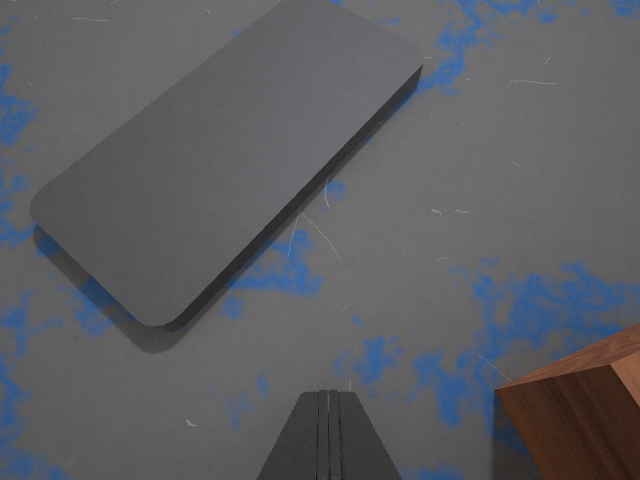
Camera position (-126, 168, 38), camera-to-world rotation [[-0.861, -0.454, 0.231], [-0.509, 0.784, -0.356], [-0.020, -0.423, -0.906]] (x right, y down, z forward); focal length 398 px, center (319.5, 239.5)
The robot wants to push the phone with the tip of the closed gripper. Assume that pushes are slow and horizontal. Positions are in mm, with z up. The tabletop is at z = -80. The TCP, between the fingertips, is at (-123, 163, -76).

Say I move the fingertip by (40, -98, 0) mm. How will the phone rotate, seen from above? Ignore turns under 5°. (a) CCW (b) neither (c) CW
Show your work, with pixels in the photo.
The push goes from (328, 403) to (366, 100).
In the photo, it goes mostly up.
The center of mass is at (246, 130).
The push's line passes right of the center of mass.
Pushing up, right of the center of mass, turns it counterclockwise.
Answer: a
